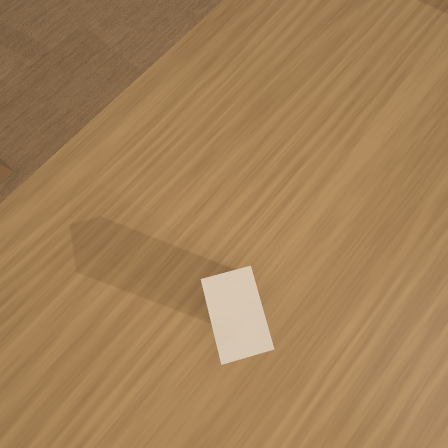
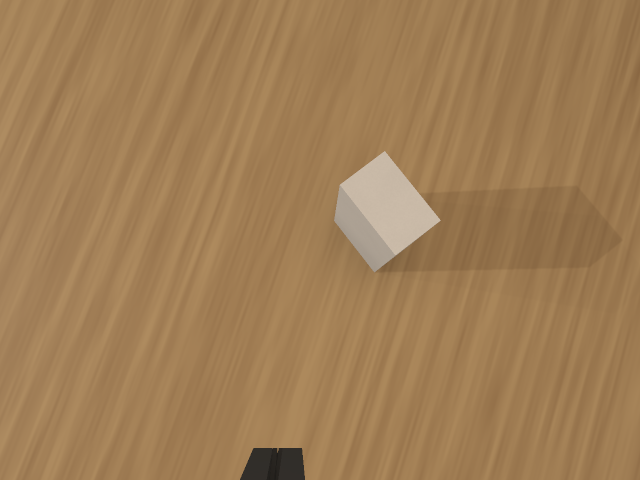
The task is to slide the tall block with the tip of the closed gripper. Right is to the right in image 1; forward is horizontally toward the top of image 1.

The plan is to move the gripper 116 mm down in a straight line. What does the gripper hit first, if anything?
Nothing
